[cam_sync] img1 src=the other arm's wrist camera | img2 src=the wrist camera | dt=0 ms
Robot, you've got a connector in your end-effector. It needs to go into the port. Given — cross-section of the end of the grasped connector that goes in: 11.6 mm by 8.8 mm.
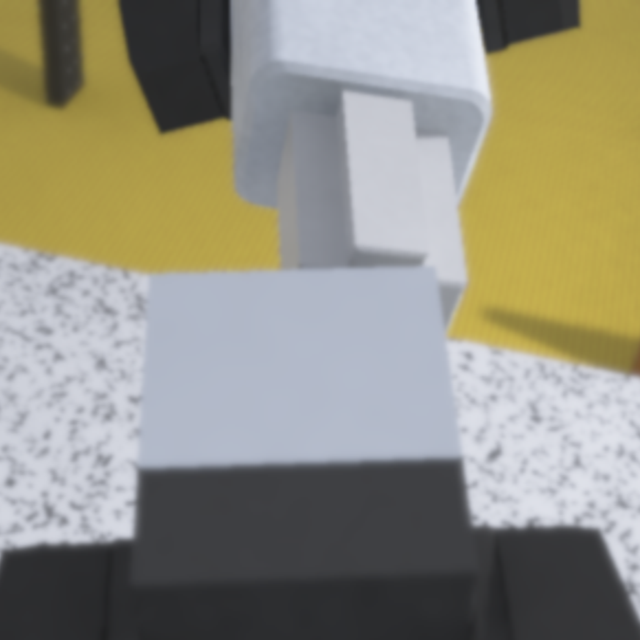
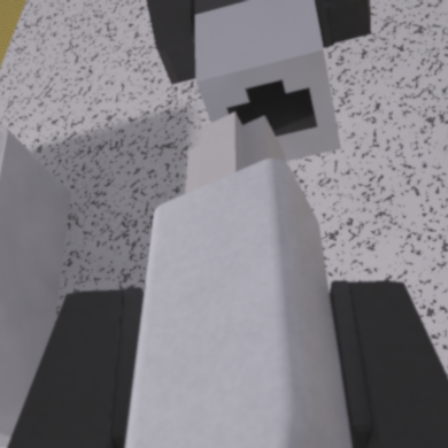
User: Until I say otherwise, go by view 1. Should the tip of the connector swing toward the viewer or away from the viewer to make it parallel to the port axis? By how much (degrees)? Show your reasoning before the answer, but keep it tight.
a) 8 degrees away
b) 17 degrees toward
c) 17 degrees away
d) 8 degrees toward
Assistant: Tip at (374, 310)
30 mm back along its center line: (348, 21)
If it were straight, that would be at (350, 71)
The difference has a component of 51.4 px toward the viewer
At about 12.0 px/mm, that's 51.4 / 12.0 = 4.3 mm
Its back end leans asin(4.3 / 30) = 8° that way, so its tip points away from the viewer
Answer: d
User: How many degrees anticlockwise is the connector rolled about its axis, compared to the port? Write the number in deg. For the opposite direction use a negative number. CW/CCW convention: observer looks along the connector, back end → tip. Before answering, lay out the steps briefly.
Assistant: Across its tip, its midline runs from (291, 301) to (454, 319)
Matched to the port, that would run from (290, 313) to (457, 307)
So it's rolled about 11° anticlockwise
Answer: 11
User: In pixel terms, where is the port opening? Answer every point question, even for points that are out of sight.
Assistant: (297, 374)
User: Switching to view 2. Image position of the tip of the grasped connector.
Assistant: (237, 151)
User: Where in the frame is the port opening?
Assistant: (273, 117)
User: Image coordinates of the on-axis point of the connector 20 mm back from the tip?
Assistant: (238, 245)
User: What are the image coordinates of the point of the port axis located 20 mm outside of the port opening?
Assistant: (284, 220)
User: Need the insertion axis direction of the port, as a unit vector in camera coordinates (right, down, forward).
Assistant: [-0.07, -0.84, 0.54]
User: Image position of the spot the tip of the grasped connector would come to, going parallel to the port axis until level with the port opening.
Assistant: (235, 124)
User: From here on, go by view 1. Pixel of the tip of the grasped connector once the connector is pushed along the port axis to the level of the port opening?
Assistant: (379, 368)
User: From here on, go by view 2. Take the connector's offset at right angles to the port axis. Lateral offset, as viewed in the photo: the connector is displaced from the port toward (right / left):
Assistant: Left
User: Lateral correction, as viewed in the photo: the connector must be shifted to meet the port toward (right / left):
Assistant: Right
